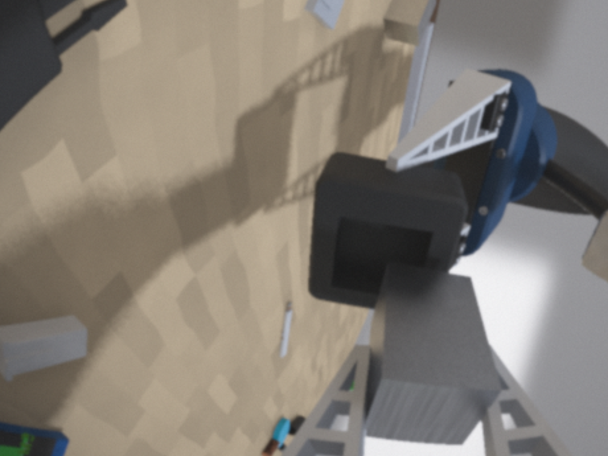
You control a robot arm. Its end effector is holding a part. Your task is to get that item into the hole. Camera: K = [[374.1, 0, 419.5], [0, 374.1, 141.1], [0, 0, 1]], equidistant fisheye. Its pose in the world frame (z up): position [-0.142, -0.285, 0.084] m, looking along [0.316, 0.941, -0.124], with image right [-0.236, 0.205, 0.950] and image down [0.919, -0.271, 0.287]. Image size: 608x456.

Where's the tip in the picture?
[419, 301]

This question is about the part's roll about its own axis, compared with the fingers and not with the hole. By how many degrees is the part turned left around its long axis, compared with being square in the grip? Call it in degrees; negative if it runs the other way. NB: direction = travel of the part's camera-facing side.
-14

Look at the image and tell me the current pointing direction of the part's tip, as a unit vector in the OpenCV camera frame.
[-0.04, -0.27, 0.96]

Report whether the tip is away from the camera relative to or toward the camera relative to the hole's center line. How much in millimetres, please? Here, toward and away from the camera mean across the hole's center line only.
away, 10.2 mm

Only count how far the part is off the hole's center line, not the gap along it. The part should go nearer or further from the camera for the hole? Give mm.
Nearer, 10.2 mm.

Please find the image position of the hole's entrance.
[379, 261]

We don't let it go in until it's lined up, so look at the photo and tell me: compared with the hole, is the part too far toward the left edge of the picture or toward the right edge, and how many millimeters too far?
Toward the right edge, 13.5 mm

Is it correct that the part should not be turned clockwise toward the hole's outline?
Yes

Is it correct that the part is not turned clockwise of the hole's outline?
No

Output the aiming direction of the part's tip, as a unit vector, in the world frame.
[0.07, 0.97, -0.23]

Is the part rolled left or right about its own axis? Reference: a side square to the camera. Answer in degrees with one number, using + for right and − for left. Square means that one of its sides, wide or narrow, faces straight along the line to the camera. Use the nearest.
18

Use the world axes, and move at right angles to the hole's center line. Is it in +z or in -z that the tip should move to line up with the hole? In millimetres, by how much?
-z, 14.7 mm

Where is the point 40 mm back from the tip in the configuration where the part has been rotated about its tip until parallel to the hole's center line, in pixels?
[423, 405]

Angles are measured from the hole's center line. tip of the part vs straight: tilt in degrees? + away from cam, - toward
+4°

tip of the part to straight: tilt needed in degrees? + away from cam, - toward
-4°

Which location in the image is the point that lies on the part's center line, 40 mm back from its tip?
[425, 399]
